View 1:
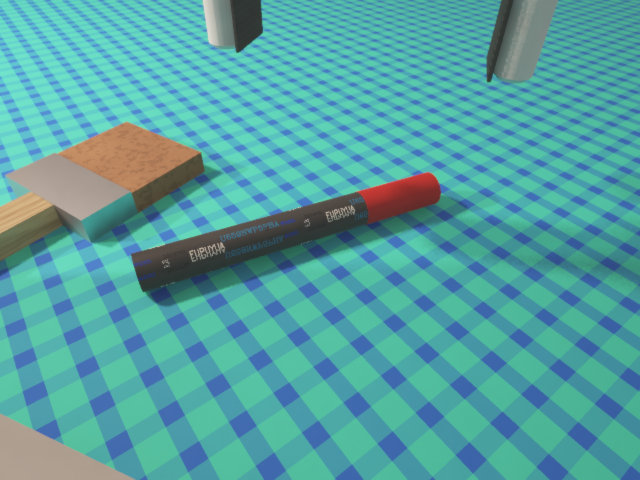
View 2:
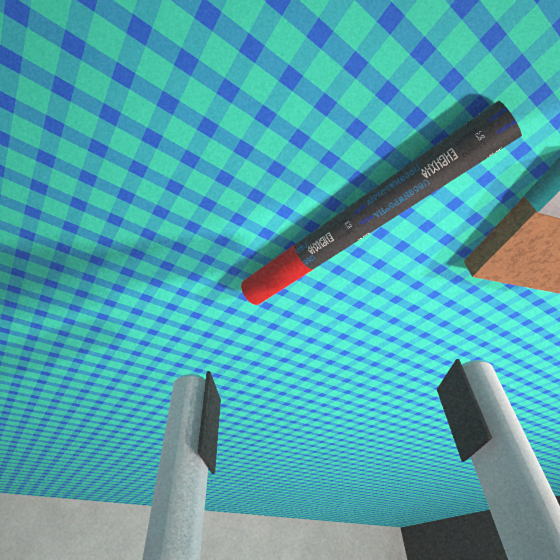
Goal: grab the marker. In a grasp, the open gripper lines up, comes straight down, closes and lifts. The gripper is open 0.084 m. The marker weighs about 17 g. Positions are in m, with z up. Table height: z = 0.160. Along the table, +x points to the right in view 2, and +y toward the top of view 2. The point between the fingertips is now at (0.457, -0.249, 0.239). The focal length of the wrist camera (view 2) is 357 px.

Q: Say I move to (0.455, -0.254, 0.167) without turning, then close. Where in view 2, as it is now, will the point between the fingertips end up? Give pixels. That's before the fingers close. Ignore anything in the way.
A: (307, 253)

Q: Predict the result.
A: It's held firmly, and lifts cleanly.
